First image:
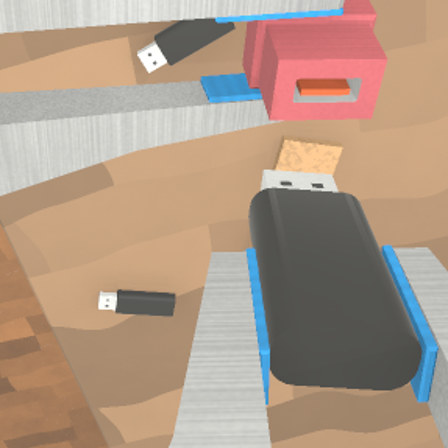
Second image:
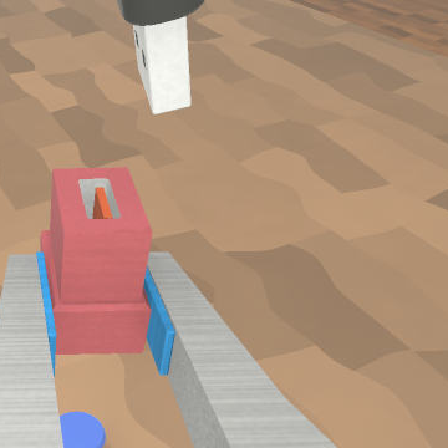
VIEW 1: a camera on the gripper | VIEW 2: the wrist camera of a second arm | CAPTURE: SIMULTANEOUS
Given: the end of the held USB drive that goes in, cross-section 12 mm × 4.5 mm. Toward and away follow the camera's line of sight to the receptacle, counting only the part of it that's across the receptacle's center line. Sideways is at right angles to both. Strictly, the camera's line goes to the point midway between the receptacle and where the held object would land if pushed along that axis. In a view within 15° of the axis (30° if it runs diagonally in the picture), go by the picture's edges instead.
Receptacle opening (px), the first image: (327, 90)
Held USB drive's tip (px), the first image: (295, 183)
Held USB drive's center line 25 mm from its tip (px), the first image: (315, 252)
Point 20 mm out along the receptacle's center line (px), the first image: (353, 154)
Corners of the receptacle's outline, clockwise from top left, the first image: (296, 78), (362, 78), (356, 101), (292, 103)
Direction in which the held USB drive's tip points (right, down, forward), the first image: [0.00, -0.55, 0.84]
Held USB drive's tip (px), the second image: (163, 87)
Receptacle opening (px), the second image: (98, 197)
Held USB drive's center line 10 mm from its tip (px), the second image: (156, 7)
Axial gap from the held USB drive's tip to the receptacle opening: 21 mm
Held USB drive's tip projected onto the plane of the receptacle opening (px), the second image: (140, 230)
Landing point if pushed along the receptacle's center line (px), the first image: (273, 113)

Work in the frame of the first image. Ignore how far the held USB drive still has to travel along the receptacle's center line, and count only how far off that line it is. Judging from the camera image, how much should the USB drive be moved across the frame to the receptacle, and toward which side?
11 mm toward the right

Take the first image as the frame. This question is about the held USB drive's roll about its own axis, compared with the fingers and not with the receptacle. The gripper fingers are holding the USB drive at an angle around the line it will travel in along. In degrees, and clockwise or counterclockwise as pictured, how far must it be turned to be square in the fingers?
5.8 degrees, counterclockwise

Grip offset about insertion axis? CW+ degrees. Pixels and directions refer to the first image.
+5.8°

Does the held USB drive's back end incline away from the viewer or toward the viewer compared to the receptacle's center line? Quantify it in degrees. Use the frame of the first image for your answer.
16.8° toward

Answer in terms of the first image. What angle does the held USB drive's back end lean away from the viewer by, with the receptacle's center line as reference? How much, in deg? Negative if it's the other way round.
-16.8

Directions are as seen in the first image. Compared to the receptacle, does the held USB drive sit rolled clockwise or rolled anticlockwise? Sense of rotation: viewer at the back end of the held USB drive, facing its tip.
Clockwise

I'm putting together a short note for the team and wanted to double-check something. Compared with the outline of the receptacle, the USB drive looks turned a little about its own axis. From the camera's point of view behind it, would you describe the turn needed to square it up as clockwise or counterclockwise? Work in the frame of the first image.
Counterclockwise
